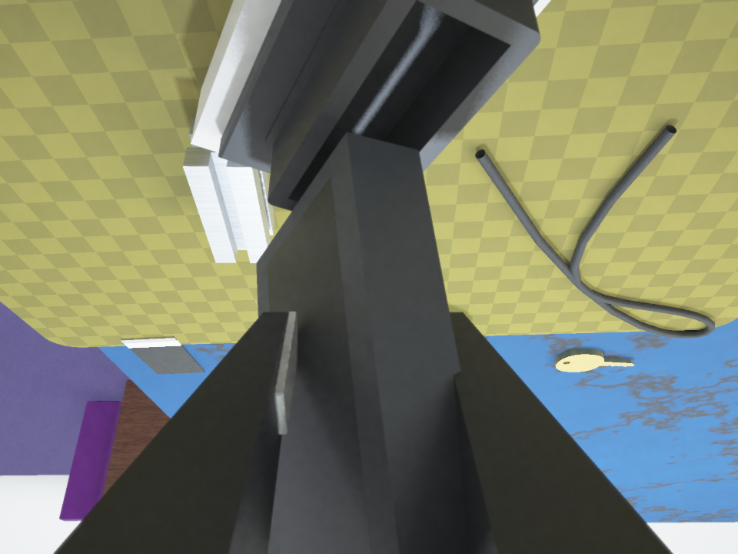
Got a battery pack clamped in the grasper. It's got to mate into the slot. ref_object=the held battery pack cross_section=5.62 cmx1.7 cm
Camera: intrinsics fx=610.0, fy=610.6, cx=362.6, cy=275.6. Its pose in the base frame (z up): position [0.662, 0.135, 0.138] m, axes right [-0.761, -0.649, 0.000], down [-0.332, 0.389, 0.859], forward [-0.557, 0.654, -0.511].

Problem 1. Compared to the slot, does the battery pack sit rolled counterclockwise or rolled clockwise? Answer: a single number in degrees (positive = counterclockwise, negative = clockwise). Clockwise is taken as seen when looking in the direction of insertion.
0

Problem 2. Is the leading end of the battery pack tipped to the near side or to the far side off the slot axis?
near side

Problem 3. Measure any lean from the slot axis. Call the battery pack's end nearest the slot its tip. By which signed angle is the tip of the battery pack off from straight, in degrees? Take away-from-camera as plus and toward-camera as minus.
-4°

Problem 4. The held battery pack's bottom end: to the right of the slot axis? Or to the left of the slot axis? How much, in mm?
12.1 mm left

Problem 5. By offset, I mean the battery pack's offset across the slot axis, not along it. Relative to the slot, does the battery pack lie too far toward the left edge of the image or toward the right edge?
It lies too far toward the left edge.

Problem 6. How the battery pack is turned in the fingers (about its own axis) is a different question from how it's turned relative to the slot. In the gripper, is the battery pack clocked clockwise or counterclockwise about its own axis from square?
clockwise

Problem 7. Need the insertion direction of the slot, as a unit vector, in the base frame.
[0.00, 0.00, -1.00]

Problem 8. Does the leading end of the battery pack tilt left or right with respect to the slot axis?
left

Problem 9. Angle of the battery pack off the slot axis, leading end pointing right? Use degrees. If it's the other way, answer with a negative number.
-6

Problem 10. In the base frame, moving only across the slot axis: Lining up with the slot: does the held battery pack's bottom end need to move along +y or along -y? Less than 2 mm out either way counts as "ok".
-y

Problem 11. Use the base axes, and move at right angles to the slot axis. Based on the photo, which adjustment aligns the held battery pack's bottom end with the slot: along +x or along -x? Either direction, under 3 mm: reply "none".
+x

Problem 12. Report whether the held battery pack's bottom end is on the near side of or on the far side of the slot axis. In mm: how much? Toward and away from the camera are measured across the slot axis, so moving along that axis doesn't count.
25.4 mm to the far side

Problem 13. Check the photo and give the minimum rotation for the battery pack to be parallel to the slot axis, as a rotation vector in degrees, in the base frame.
[-1, 7, 0]
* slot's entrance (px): [382, 133]
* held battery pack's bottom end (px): [327, 212]
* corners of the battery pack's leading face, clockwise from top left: [346, 131], [418, 149], [314, 269], [256, 262]
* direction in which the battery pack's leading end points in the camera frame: [-0.11, -0.89, 0.45]
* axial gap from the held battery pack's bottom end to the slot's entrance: 1.6 mm
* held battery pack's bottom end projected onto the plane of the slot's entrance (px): [327, 207]
